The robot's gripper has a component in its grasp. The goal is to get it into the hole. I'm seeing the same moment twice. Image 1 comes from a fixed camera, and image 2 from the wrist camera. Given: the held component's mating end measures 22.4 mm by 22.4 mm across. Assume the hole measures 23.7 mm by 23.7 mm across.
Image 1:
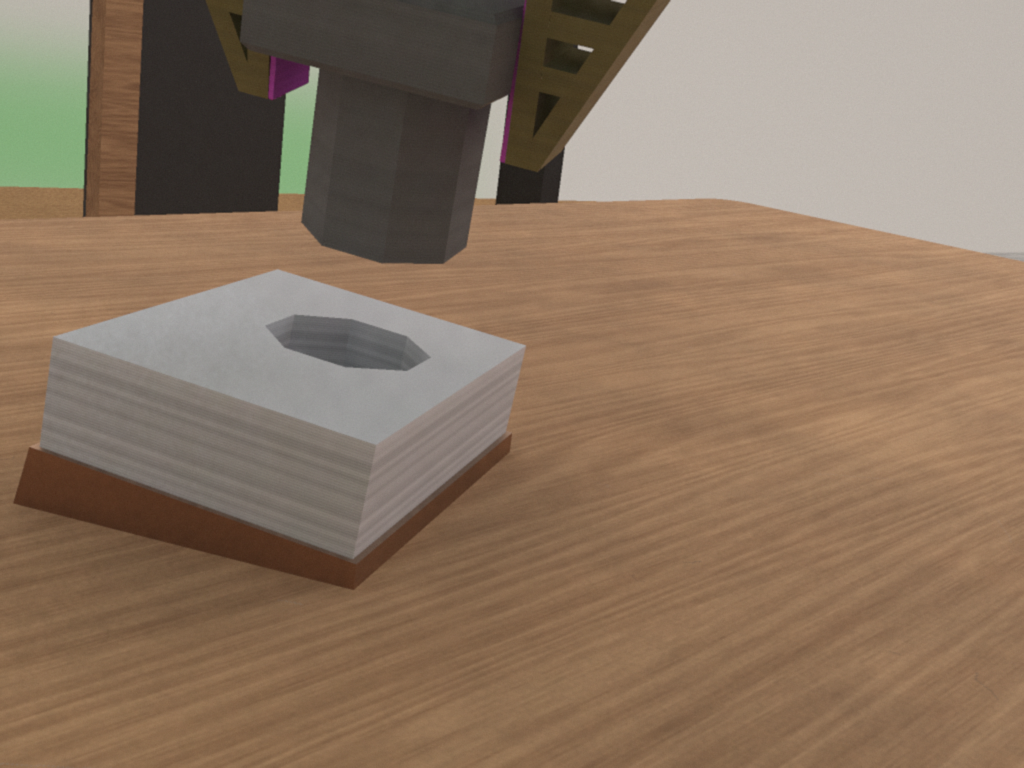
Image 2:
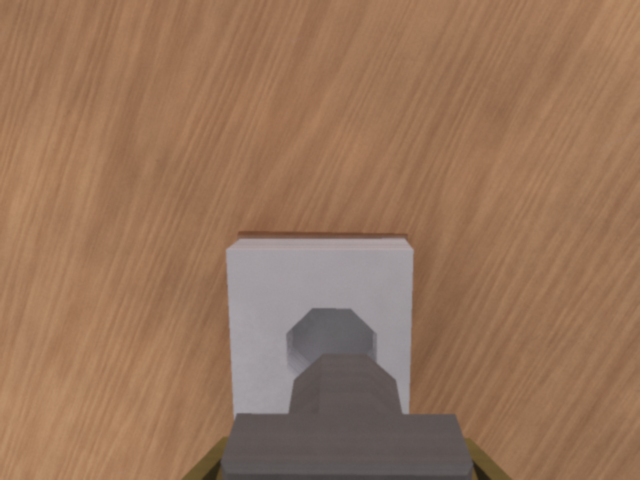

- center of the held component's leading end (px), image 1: (384, 234)
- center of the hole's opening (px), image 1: (348, 341)
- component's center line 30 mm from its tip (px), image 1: (414, 28)
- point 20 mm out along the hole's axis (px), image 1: (373, 214)
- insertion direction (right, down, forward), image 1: [-0.22, 0.93, 0.29]
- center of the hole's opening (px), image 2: (331, 351)
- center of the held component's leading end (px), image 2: (344, 397)
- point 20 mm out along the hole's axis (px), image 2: (329, 390)
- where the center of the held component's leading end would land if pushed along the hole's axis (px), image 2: (344, 361)
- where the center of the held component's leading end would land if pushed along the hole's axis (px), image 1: (361, 351)
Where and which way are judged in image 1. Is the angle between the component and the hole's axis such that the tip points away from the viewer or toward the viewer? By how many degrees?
away, 7.1°
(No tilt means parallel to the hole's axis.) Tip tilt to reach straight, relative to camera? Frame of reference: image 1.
7.1° toward the camera.
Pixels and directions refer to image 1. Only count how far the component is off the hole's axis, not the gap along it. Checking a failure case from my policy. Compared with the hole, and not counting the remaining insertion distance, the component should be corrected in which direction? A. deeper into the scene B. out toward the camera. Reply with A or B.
A
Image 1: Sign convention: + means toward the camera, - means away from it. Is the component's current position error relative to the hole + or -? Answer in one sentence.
The error is +.
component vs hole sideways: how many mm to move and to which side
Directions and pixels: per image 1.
2.1 mm, left
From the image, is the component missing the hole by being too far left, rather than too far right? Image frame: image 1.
No
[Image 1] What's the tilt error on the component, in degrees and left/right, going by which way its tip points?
2.7° right
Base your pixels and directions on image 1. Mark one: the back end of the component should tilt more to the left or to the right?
right
